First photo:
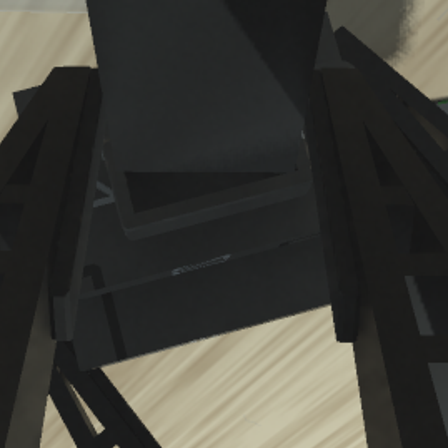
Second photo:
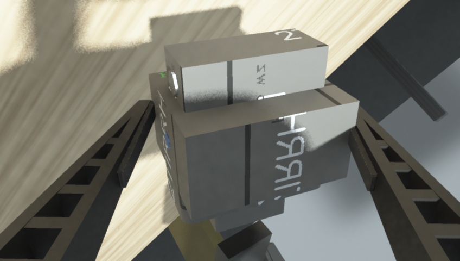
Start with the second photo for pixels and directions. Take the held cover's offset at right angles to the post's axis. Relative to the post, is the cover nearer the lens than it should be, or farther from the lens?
Farther

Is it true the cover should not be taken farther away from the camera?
Yes

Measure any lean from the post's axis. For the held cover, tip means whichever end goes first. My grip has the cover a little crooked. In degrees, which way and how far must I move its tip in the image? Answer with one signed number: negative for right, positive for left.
9°

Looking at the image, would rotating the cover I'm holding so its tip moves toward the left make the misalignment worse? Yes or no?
No

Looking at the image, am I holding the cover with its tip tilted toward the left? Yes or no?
No

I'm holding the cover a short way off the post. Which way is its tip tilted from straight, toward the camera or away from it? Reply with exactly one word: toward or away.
toward

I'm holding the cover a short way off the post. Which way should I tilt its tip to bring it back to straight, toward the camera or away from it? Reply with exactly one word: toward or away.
away

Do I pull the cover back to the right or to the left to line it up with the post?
right

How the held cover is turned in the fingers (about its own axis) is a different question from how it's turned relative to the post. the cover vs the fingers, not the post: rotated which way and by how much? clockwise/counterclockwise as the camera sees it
counterclockwise, 24°

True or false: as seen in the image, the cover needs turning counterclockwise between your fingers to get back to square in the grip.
False

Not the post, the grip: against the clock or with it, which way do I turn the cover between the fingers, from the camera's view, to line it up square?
with

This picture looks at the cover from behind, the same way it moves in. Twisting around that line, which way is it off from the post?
Clockwise.

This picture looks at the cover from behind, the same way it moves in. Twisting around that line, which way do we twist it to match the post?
Counterclockwise.
